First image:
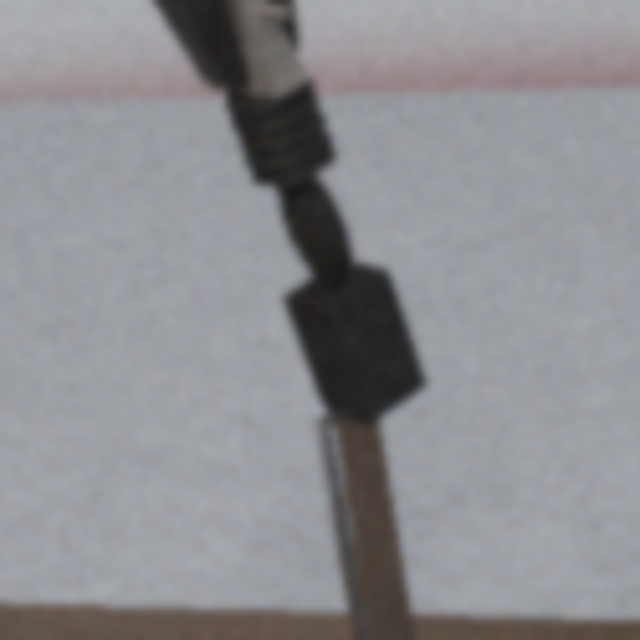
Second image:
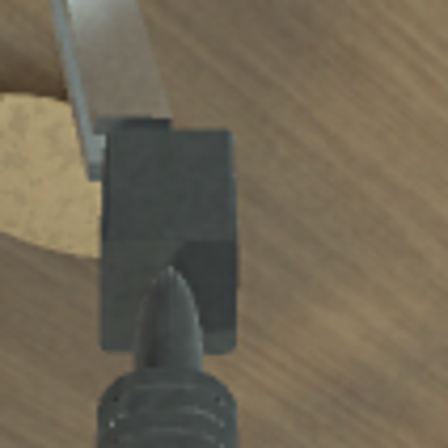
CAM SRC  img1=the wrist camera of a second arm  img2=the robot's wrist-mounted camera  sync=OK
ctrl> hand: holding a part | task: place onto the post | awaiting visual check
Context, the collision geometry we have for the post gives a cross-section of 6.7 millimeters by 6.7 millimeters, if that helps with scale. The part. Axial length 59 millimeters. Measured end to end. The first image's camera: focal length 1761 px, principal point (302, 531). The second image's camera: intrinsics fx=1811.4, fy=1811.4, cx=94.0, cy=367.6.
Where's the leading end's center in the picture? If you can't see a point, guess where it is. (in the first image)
(375, 398)

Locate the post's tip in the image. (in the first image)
(344, 410)

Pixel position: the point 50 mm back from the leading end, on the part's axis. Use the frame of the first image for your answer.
(251, 45)

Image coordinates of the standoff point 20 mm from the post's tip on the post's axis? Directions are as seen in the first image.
(320, 270)

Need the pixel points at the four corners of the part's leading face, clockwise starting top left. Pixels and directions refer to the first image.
(321, 411), (380, 370), (430, 385), (369, 428)

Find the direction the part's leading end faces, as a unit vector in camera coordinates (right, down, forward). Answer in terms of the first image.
[0.32, 0.81, 0.50]

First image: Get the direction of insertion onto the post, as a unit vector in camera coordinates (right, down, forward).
[0.17, 0.87, 0.46]

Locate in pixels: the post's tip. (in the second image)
(129, 150)

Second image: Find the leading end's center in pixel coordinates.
(169, 181)

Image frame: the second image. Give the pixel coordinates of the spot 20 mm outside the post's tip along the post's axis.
(165, 289)

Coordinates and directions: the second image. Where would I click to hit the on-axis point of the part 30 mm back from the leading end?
(167, 396)

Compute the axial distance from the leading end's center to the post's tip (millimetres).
1.2 mm

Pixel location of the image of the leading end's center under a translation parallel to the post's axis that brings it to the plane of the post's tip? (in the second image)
(167, 174)

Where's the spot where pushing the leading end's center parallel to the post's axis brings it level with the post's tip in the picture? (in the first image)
(376, 406)

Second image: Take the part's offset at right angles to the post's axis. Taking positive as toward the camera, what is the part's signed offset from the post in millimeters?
-3.5 mm

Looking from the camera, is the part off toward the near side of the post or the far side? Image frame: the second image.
Far side

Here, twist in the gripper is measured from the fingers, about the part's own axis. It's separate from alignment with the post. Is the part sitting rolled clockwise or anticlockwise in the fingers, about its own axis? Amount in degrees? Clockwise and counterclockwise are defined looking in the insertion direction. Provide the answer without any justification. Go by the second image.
0°

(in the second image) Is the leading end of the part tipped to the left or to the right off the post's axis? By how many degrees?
Right, 9°

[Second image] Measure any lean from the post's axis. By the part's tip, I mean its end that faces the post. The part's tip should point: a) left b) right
a

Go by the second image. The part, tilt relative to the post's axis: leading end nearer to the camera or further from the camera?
Further

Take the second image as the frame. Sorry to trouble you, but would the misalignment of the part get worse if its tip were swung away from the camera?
Yes
